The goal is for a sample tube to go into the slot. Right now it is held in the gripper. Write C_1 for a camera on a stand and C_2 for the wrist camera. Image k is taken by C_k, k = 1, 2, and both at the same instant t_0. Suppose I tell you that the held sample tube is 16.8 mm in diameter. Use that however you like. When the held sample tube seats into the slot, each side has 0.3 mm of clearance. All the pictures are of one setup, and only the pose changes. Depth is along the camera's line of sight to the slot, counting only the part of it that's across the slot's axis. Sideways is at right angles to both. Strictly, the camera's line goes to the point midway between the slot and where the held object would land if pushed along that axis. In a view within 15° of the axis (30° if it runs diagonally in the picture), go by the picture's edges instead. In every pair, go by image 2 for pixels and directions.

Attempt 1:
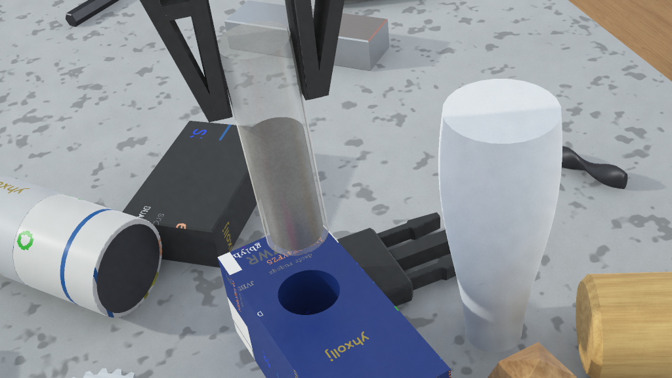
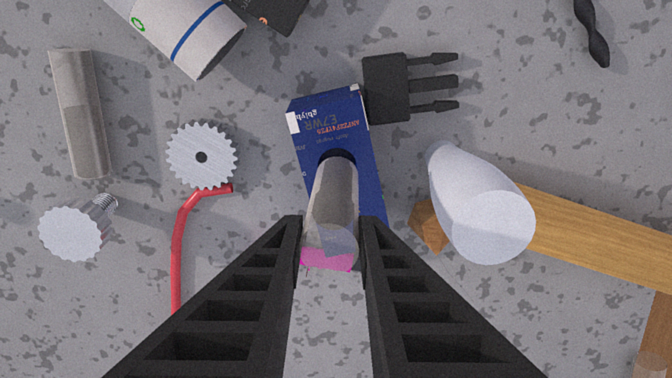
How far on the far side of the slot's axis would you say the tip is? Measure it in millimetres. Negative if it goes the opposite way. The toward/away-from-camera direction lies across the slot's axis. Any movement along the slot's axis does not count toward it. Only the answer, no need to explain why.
-2.7
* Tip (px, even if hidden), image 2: x=337, y=175
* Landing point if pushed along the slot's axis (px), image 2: x=336, y=160
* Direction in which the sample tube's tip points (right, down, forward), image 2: [0.04, -0.38, 0.92]

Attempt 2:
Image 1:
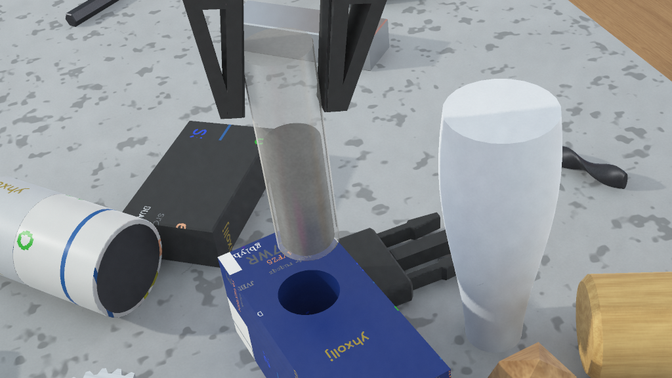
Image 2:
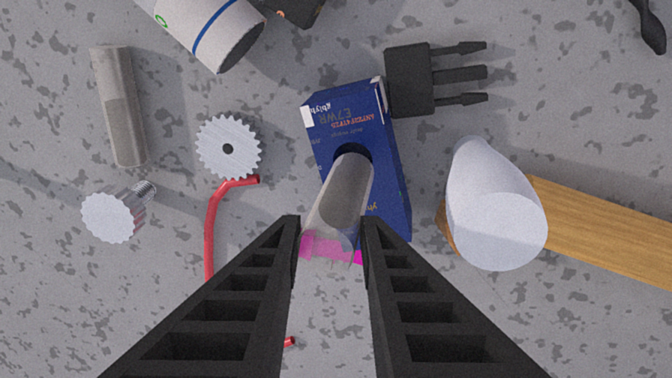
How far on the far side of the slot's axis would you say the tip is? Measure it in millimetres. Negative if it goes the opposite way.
-2.4
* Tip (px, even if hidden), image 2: x=353, y=171
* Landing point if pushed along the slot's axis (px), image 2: x=357, y=157
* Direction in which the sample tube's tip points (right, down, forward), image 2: [0.17, -0.42, 0.89]

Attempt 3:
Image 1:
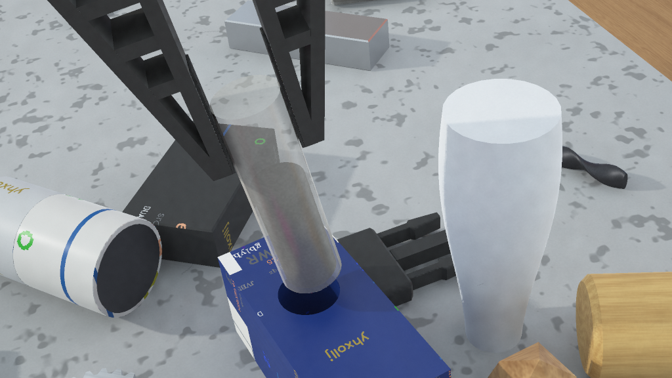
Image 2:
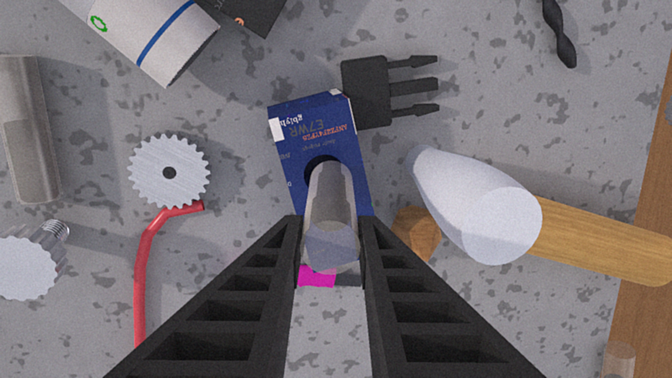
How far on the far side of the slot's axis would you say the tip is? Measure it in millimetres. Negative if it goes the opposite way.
+0.8
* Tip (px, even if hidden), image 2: x=331, y=180
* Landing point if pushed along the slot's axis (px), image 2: x=328, y=174
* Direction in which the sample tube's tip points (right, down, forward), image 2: [0.00, -0.34, 0.94]

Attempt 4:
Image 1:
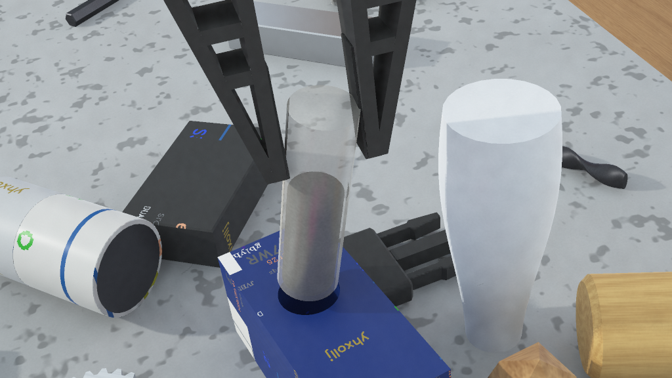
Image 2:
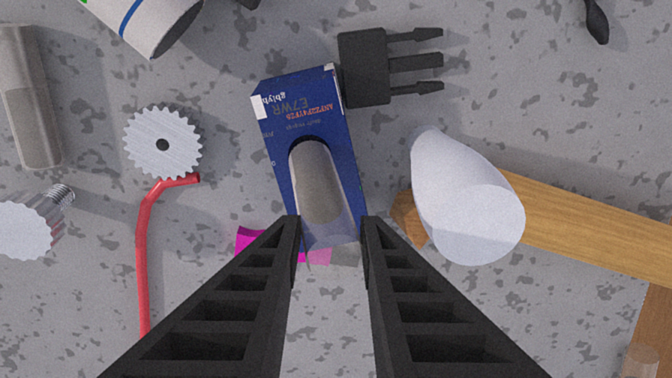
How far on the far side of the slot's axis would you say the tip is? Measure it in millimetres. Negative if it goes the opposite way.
-0.2
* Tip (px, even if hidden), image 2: x=309, y=159
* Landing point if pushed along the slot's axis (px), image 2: x=310, y=155
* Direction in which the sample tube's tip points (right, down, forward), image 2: [-0.17, -0.53, 0.83]

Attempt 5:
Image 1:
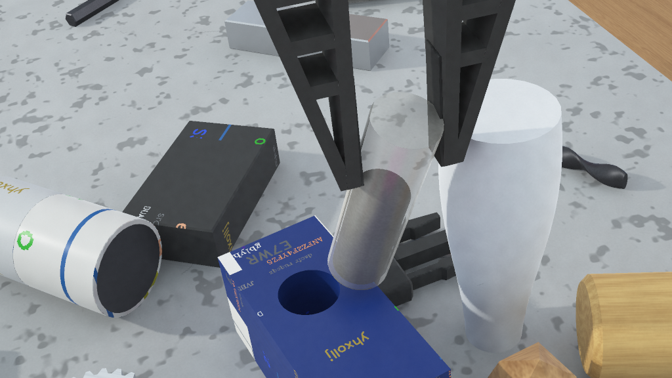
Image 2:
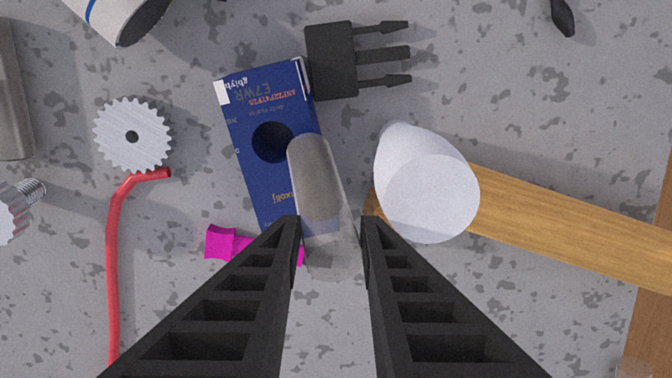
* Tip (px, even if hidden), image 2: x=308, y=150
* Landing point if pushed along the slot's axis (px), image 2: x=308, y=146
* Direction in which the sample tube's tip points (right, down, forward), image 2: [-0.18, -0.60, 0.78]

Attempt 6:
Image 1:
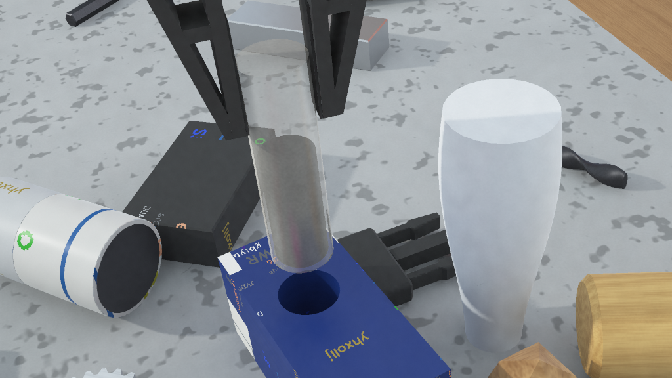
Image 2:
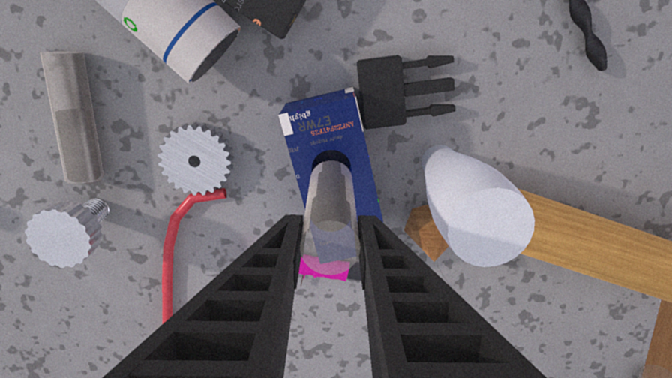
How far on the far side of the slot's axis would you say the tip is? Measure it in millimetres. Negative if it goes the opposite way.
0.0
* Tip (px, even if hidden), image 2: x=331, y=180
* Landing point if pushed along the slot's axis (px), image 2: x=331, y=169
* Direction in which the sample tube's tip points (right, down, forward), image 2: [0.00, -0.34, 0.94]
